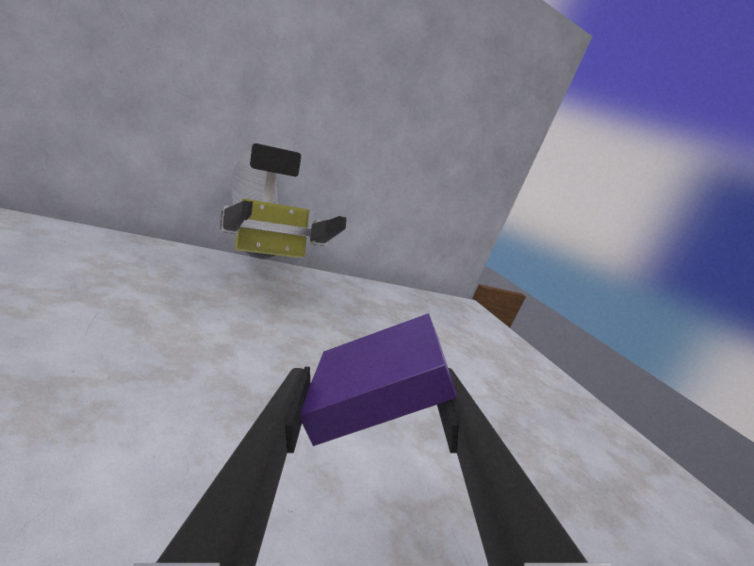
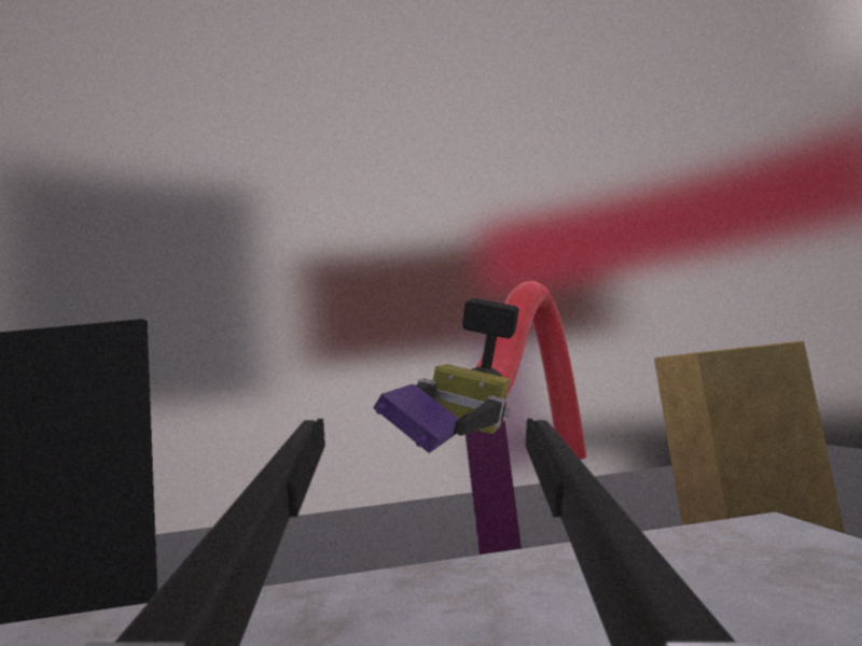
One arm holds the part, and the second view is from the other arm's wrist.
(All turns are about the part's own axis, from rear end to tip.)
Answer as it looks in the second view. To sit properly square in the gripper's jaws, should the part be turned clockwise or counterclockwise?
counterclockwise
